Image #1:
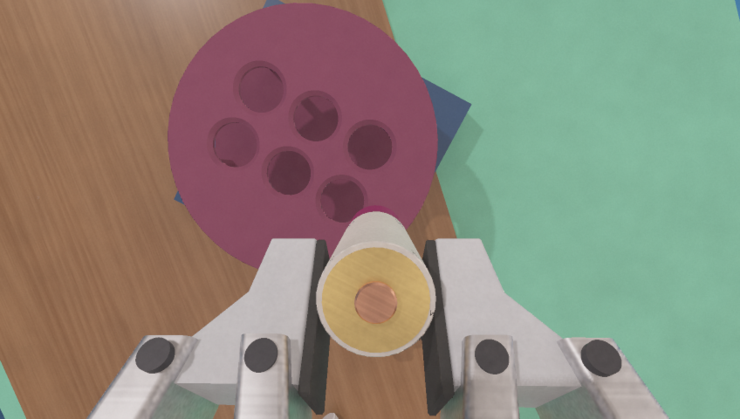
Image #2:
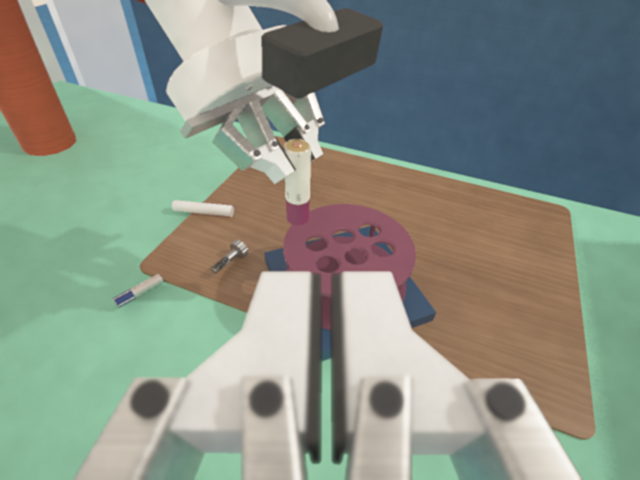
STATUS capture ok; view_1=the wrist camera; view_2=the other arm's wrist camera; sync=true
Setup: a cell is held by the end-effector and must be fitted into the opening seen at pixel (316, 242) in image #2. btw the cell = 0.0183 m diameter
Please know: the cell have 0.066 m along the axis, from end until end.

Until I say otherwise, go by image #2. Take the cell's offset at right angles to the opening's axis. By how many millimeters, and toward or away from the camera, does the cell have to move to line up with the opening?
5.6 mm away from the camera.

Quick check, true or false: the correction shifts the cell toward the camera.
False

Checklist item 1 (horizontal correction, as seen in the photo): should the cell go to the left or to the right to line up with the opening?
Right
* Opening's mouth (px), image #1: (341, 201)
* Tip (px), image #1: (375, 232)
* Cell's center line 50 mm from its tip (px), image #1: (375, 273)
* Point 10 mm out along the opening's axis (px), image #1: (339, 203)
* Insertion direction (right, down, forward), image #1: [0.02, -0.10, 1.00]
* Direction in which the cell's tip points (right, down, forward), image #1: [0.02, -0.10, 1.00]
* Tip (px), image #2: (297, 218)
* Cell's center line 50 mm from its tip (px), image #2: (297, 164)
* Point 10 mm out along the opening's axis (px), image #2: (316, 233)
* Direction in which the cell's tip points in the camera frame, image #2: [-0.04, 0.72, 0.70]
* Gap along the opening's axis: 32.1 mm
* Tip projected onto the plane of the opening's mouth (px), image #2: (298, 246)
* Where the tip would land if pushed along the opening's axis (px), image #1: (375, 220)
